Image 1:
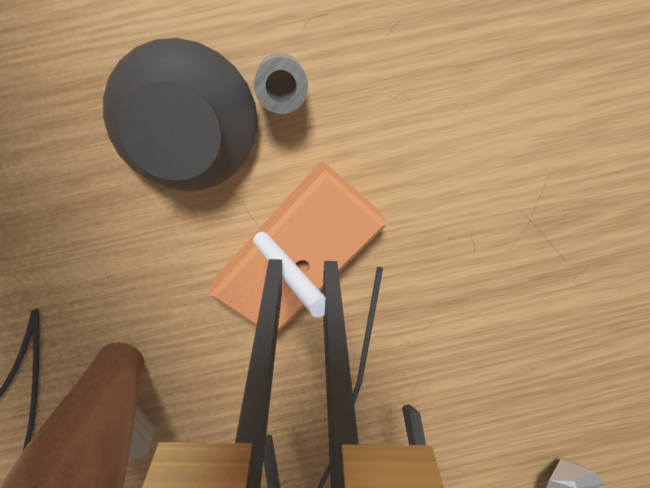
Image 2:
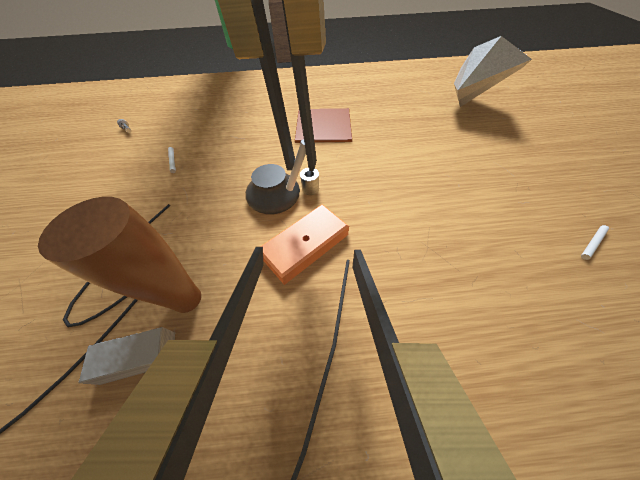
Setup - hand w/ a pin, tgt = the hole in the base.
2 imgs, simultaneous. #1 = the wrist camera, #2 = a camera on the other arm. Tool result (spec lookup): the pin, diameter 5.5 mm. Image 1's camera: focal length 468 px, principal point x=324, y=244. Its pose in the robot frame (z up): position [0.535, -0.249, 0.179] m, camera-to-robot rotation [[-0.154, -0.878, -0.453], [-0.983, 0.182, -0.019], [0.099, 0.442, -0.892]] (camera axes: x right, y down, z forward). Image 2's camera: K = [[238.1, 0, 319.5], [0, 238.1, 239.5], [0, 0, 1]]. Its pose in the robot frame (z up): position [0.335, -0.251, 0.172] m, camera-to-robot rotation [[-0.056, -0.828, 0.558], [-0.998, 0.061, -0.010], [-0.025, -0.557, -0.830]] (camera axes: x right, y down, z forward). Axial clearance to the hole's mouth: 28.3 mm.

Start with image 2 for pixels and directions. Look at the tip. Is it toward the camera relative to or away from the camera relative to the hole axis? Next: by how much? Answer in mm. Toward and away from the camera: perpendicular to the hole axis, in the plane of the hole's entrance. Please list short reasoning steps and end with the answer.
Image 2: tip at x=289, y=188, hole at x=306, y=238
Image 1: tip at x=261, y=239, hole at x=302, y=266
Let g be the gap along the axis, d the offset away from image 2's camera, and s the offset to the right in image 2
s ≈ -6.6 mm
In image 2 it looks 39.9 mm out along the axis: 0.57 g + 0.82 d + 0.02 s = 39.9
In image 1 it looks -10.1 mm out along the axis: 0.49 g - 0.86 d - 0.17 s = -10.1
Solving: g = 28.3 mm, d = 29.2 mm
So: Away, 29.2 mm

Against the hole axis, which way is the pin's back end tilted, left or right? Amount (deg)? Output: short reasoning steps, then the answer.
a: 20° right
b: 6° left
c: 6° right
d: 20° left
Tip at x=289, y=188
30 mm back along its center line: x=299, y=158
If it were straight, that would be at x=283, y=154
The difference has a component of 15.6 px right
At about 1.5 px/mm, that's 15.6 / 1.5 = 10.4 mm
Its back end leans asin(10.4 / 30) = 20° that way, so its tip points left
So: a

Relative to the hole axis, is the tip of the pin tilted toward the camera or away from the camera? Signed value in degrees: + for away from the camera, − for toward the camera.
6
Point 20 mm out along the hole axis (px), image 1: x=305, y=293
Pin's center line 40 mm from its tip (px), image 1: x=315, y=302
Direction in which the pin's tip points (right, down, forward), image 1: [-0.45, -0.40, 0.80]
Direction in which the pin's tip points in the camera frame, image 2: [-0.33, 0.49, 0.81]
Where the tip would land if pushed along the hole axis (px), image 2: x=293, y=212
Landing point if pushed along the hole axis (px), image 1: x=263, y=206
